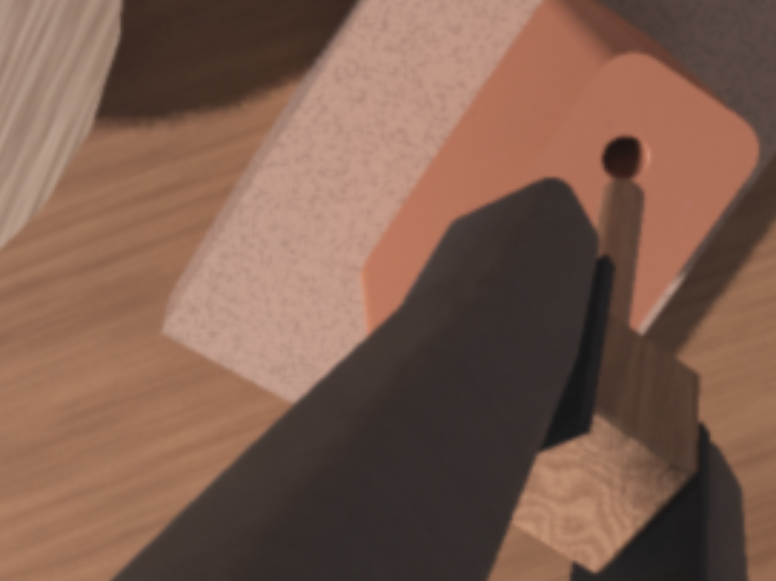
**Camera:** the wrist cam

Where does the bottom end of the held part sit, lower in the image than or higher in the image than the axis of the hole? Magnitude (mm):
2.3 mm higher
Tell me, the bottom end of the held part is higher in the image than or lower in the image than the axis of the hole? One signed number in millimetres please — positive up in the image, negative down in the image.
2.3
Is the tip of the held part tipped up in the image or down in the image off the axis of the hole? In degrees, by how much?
6 degrees up
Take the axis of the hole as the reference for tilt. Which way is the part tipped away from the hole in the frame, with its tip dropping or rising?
rising
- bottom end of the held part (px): (622, 198)
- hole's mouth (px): (625, 158)
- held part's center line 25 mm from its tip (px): (607, 296)
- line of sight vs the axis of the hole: 19 degrees
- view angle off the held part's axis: 24 degrees
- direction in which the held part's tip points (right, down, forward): [0.01, -0.54, 0.84]
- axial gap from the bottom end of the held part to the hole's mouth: 24.5 mm
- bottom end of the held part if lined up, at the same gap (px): (667, 213)
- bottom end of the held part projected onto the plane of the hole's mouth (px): (586, 144)
